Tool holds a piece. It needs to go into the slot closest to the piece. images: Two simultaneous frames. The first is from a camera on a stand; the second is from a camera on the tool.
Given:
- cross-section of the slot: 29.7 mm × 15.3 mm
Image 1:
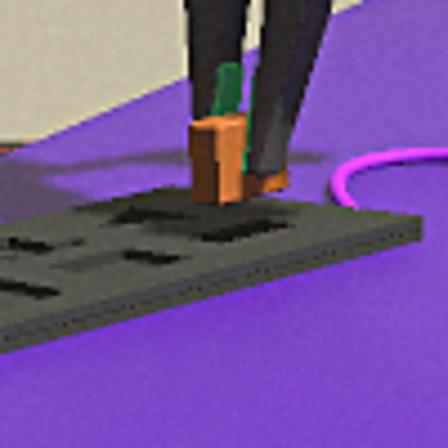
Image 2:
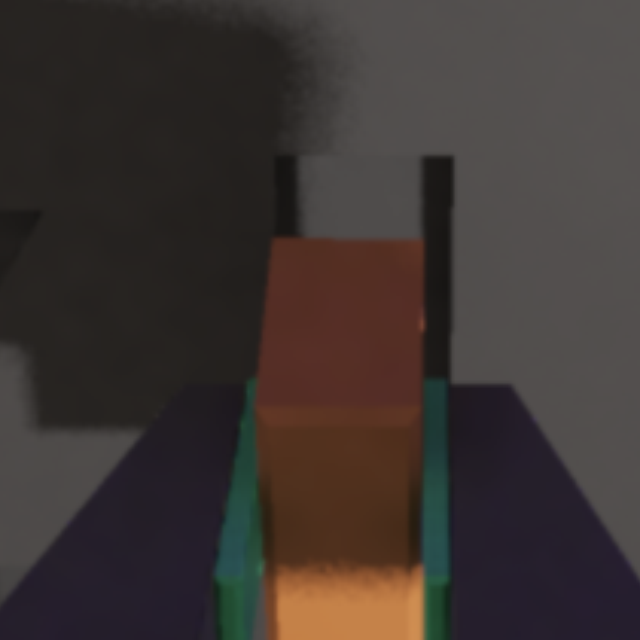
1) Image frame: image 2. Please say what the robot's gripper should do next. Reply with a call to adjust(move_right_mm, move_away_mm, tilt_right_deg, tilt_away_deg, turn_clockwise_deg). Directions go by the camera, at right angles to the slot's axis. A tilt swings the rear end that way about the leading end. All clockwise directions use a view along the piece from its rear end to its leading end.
adjust(0.9, 0.7, 0, 0, 0)
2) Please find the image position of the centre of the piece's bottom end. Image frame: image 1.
(240,196)
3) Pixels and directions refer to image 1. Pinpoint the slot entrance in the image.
(241,231)
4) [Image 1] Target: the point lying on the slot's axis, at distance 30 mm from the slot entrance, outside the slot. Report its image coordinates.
(237,125)
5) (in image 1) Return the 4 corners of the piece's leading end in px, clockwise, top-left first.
(196,202), (259,187), (283,190), (220,205)
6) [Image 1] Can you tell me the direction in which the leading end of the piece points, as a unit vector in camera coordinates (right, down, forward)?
[0.10, 0.94, 0.33]
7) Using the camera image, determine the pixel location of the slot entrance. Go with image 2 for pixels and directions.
(364,298)
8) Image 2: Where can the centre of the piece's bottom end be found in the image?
(351,361)
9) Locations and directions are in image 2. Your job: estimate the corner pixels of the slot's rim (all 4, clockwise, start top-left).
(270,154), (453,155), (450,429), (282,428)
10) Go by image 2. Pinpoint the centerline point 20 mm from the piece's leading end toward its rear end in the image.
(342,527)
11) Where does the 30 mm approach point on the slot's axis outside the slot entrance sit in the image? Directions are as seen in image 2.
(354,537)
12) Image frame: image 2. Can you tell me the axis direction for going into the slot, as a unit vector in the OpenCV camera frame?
[-0.01, -0.55, 0.83]
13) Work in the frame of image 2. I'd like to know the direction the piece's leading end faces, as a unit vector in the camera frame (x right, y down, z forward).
[-0.01, -0.55, 0.83]
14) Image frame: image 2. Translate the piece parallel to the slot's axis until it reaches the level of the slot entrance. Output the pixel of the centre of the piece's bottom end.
(354,291)
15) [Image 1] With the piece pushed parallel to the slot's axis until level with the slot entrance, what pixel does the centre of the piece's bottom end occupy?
(241,230)
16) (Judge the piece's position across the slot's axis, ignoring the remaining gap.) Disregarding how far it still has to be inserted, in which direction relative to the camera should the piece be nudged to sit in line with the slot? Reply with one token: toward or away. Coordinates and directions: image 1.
toward
